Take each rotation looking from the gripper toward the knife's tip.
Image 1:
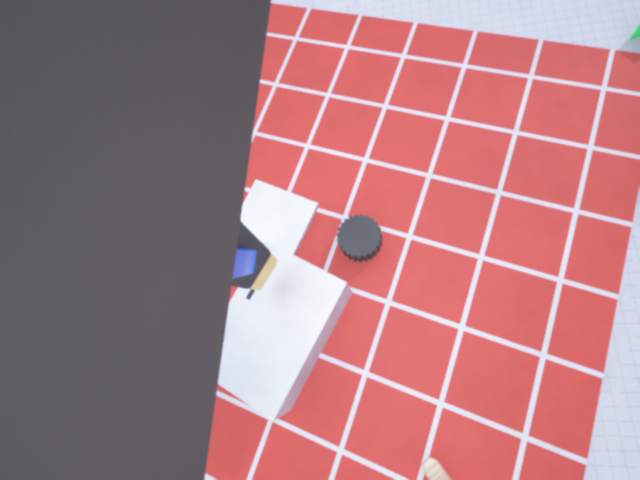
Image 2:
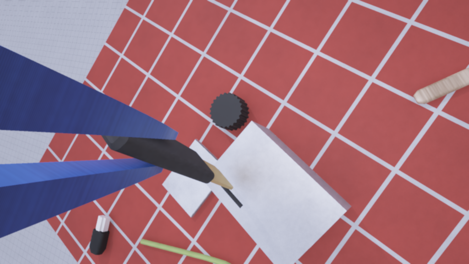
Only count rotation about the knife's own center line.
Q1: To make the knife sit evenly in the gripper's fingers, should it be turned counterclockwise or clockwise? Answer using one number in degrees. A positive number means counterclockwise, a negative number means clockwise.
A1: 21

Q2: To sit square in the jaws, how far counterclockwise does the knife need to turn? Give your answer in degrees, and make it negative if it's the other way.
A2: 21
